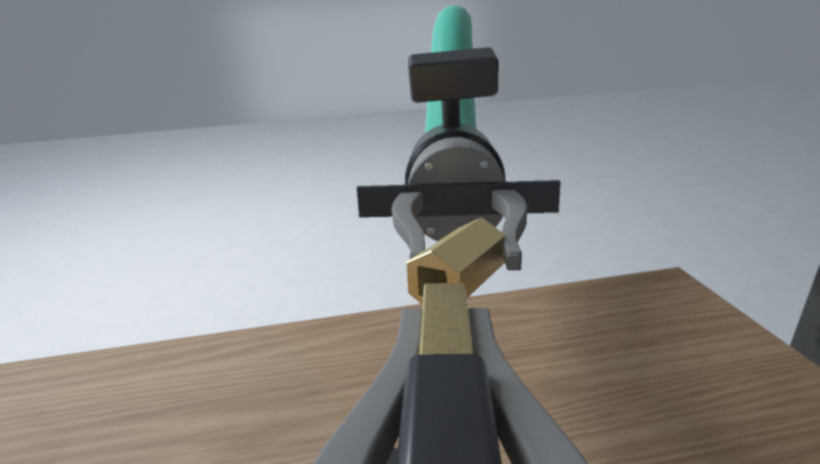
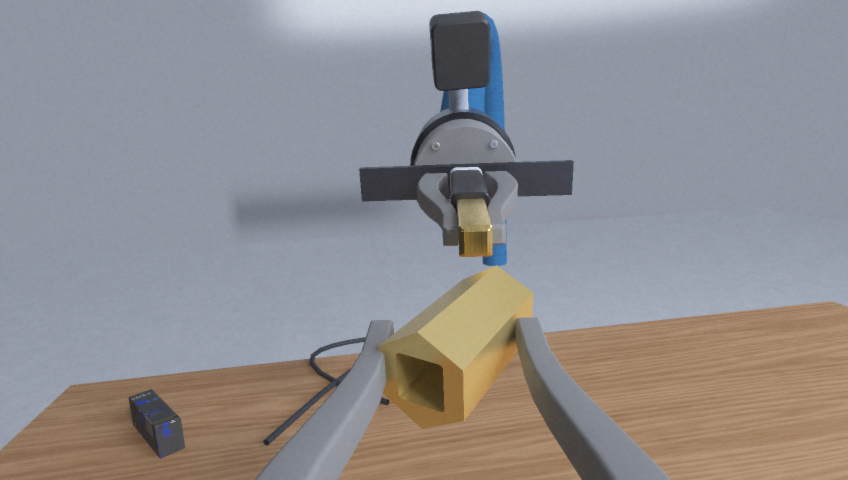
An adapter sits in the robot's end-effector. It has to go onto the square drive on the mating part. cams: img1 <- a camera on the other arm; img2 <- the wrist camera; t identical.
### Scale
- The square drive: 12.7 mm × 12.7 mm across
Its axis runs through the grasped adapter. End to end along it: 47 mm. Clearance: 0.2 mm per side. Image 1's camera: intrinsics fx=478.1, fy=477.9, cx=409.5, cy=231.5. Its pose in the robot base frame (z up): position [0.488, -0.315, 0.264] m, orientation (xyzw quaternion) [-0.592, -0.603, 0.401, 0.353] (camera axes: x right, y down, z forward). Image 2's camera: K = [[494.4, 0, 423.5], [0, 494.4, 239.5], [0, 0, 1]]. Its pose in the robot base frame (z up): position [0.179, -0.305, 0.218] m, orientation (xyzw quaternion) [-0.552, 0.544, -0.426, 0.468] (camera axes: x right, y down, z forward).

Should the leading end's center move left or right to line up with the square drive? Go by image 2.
left
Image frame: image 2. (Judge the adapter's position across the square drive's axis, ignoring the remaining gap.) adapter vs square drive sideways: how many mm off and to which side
3.1 mm, right
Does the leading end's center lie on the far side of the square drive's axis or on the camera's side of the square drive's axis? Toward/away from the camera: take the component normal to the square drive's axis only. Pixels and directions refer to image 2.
far side
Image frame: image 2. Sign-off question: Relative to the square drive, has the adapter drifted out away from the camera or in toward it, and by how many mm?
Out away from the camera, 10.3 mm
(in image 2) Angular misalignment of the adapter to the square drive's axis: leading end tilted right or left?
right
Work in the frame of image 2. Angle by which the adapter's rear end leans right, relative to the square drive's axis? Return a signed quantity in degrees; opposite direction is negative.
-28
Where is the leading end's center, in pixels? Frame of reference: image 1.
[432, 283]
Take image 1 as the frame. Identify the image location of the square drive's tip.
[444, 299]
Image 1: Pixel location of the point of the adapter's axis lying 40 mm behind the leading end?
[475, 250]
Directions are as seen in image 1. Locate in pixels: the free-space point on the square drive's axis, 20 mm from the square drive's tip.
[444, 273]
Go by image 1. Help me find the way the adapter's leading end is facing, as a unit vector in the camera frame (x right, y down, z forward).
[-0.53, 0.30, -0.80]
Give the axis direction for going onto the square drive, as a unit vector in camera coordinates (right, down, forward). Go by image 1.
[-0.06, 0.32, -0.95]
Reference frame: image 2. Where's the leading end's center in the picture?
[497, 304]
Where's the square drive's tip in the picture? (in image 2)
[475, 242]
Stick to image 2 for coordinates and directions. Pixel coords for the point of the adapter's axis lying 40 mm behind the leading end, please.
[434, 367]
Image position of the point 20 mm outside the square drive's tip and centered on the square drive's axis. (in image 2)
[479, 262]
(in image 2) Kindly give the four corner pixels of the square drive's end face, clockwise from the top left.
[461, 229], [489, 229], [489, 255], [462, 256]
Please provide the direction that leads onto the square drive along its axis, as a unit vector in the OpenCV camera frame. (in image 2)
[0.04, -0.32, 0.95]
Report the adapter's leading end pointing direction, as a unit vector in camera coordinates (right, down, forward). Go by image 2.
[0.51, -0.29, 0.81]
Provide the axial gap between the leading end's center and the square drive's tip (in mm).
32.8 mm
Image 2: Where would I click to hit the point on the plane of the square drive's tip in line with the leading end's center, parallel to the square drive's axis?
[488, 266]
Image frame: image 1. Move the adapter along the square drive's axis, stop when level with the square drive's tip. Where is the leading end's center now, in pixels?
[430, 326]
